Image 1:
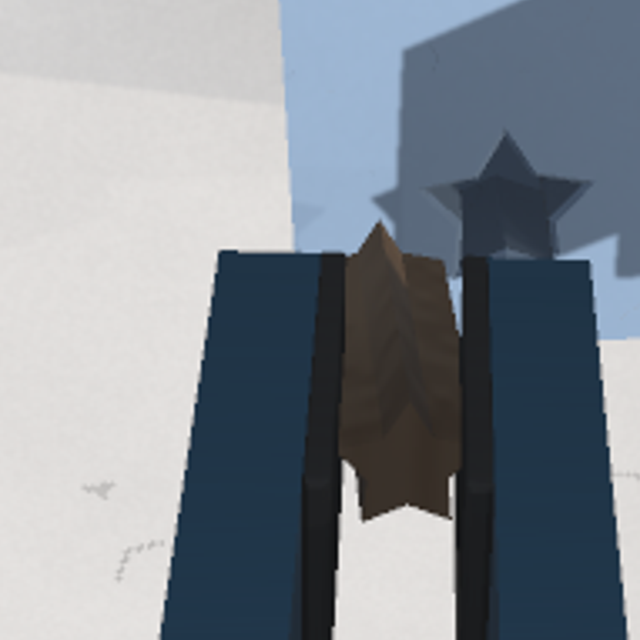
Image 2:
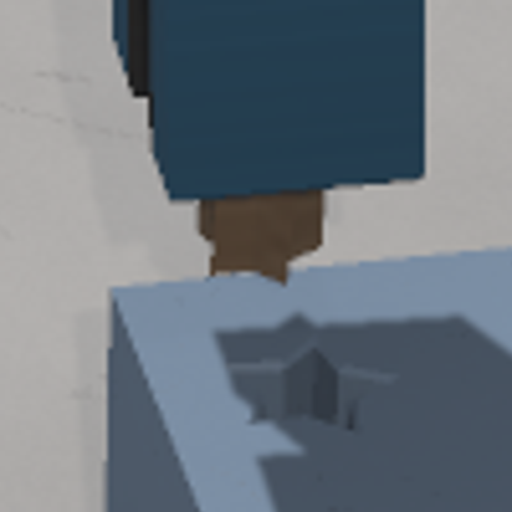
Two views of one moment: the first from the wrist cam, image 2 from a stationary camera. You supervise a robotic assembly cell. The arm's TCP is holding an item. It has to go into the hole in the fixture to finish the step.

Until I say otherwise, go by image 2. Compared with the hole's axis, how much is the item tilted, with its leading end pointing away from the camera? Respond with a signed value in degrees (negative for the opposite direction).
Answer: 2.3
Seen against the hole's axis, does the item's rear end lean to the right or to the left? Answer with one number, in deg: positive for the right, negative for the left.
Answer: 2.2
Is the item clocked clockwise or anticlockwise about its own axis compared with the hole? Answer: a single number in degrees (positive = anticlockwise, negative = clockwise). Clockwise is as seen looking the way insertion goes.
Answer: -3.2
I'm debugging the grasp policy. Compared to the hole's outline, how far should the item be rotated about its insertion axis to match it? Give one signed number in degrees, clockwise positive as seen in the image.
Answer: -3.2°
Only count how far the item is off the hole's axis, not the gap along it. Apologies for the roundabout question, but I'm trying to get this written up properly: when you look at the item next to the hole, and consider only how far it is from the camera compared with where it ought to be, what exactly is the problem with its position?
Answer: It's too far from the camera
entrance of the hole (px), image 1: [506, 211]
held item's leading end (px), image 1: [378, 279]
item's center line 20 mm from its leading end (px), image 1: [401, 427]
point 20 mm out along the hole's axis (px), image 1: [527, 356]
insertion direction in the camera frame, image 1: [-0.03, -0.45, 0.89]
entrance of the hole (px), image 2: [309, 386]
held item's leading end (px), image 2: [255, 250]
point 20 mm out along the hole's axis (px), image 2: [319, 144]
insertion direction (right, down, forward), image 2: [-0.05, 0.83, 0.55]
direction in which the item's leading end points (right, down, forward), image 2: [-0.09, 0.81, 0.59]
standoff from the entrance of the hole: 6 mm
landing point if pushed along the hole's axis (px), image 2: [253, 318]
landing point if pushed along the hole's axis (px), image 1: [376, 240]
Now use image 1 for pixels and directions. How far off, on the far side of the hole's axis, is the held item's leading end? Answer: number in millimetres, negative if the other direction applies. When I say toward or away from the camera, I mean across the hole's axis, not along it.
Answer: 1
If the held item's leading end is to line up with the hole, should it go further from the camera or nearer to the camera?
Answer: nearer
